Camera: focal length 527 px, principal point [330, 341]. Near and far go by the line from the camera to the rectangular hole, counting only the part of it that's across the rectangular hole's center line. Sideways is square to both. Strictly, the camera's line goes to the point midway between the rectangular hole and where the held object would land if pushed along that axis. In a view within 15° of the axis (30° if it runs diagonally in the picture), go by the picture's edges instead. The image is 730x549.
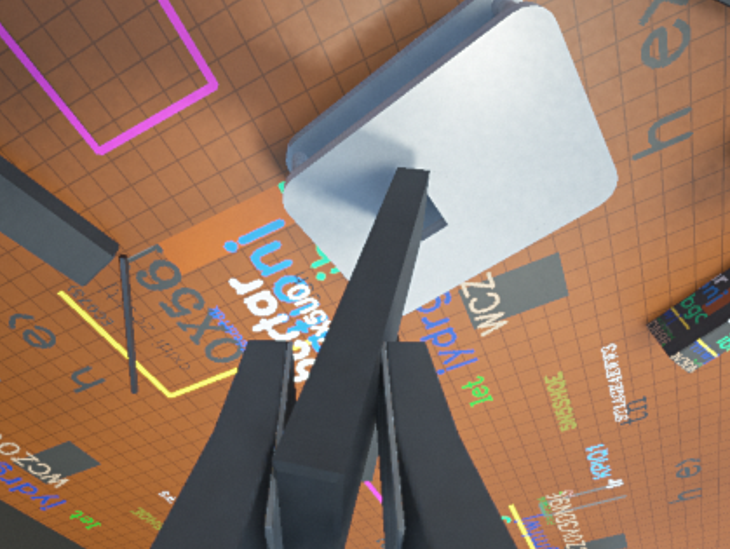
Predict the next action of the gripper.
Swing the held insert's back end 13 degrees right and 10 degrees away from the camera, pivoting on its tip. Twist it 37 degrees counterclockwise, as seen from its back end. Shift the held insert 1 mm right and 7 mm away from the camera. Then push it straight in.

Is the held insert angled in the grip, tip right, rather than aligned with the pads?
Yes

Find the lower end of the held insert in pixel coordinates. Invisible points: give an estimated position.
[410, 203]

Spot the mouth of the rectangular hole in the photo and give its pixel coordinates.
[417, 208]

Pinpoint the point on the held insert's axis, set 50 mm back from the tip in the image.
[380, 296]

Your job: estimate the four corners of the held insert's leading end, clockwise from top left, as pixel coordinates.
[401, 169], [427, 171], [419, 235], [395, 232]

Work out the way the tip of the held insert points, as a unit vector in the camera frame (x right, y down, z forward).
[0.24, -0.59, 0.77]

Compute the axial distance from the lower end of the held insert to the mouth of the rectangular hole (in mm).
8 mm

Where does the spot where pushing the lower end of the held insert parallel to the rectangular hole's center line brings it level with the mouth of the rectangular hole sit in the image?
[406, 191]

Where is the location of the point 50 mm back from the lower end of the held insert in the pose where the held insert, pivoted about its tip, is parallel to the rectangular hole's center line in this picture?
[443, 316]
